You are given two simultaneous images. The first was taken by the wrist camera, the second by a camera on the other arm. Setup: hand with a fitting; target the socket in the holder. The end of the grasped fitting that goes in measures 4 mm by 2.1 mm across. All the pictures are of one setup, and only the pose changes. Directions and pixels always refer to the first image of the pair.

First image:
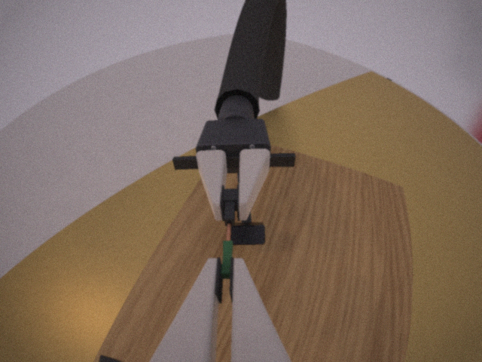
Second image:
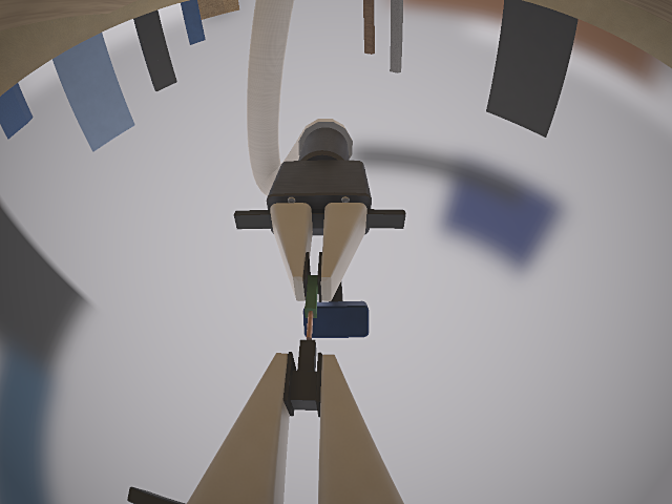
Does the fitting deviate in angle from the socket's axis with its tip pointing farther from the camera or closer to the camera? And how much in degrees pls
0°

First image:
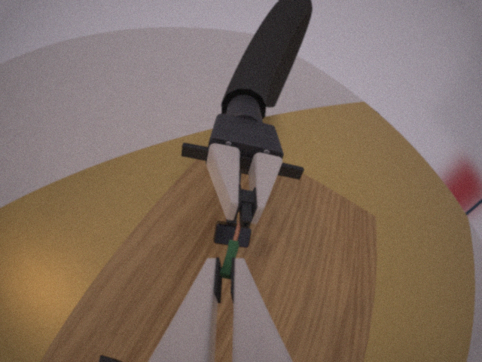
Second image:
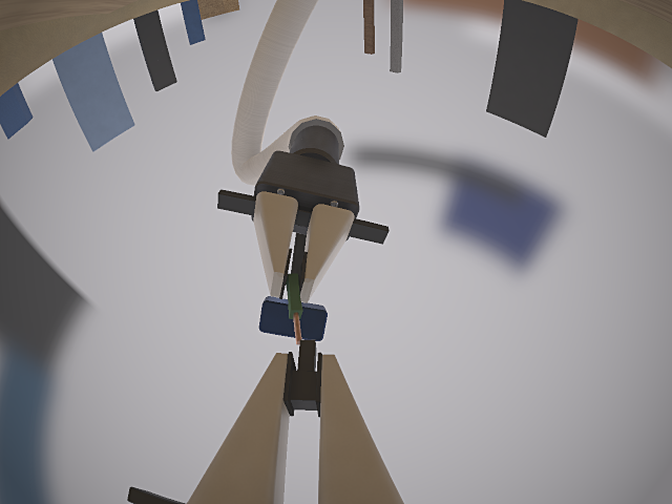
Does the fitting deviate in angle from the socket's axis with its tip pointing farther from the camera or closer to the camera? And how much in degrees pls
4° closer

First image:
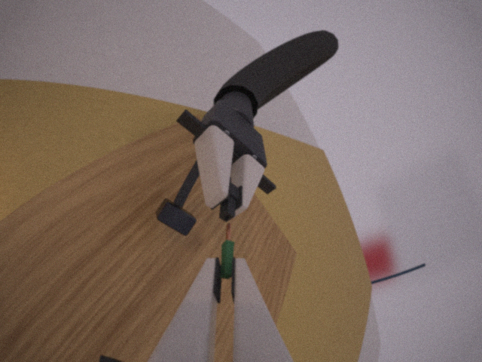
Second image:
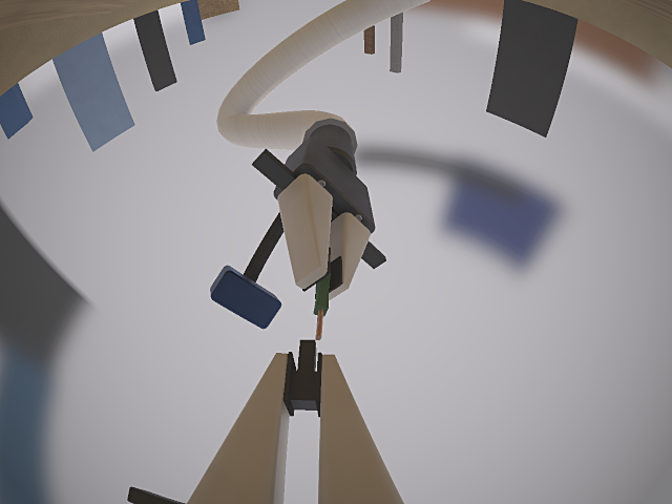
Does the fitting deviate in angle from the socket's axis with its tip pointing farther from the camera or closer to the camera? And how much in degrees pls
2° closer

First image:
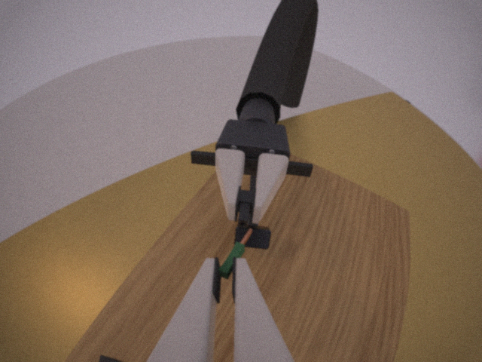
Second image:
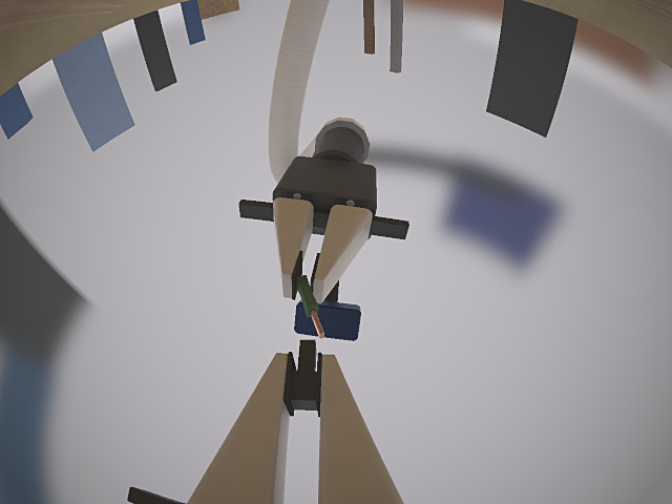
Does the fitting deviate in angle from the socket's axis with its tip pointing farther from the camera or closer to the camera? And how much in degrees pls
1° farther

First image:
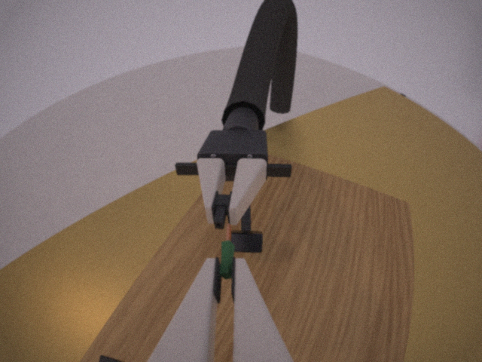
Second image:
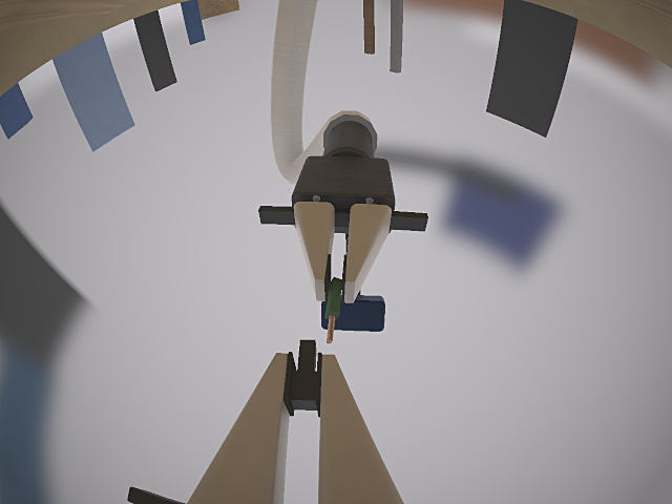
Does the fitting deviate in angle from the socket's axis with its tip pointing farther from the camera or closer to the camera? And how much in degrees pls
2° closer
